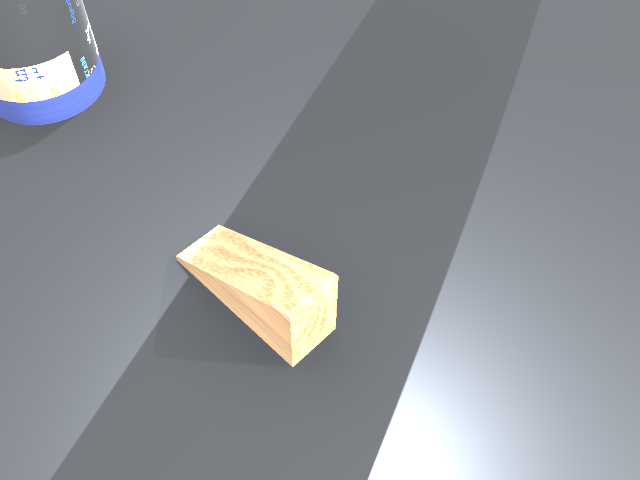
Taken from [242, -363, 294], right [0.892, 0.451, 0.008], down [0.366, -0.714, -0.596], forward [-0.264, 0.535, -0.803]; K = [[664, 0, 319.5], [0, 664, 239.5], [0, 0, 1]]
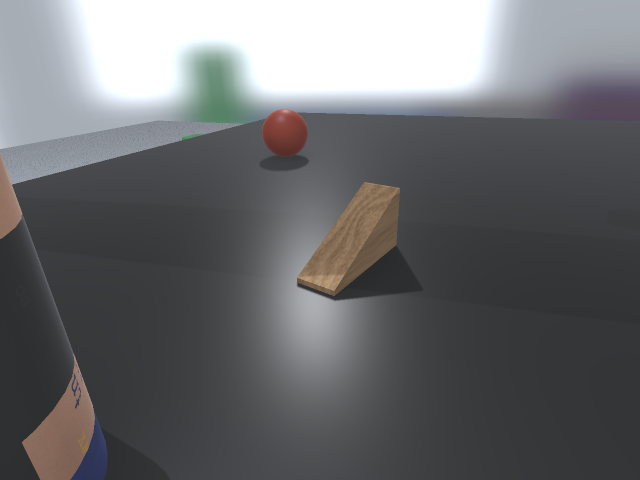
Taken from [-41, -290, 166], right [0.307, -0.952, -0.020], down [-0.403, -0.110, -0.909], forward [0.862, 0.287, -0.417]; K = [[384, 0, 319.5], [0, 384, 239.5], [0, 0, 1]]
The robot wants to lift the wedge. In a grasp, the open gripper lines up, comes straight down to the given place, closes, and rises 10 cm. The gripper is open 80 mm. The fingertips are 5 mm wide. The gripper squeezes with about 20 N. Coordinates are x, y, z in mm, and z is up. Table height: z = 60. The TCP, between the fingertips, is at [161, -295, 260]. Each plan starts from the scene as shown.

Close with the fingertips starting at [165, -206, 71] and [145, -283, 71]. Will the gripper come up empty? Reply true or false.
false

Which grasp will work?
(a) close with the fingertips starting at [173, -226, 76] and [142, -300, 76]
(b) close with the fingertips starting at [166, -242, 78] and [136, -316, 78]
(a)

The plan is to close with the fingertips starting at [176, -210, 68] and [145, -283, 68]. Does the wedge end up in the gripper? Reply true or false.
true

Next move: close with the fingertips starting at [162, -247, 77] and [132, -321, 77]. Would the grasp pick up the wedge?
No

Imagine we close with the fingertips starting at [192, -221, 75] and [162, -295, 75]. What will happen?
It's held firmly, and lifts cleanly.

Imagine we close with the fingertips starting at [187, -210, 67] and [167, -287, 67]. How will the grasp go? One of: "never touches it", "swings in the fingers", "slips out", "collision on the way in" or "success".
success

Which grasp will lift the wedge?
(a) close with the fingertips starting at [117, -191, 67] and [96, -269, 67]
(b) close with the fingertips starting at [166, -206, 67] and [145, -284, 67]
(b)
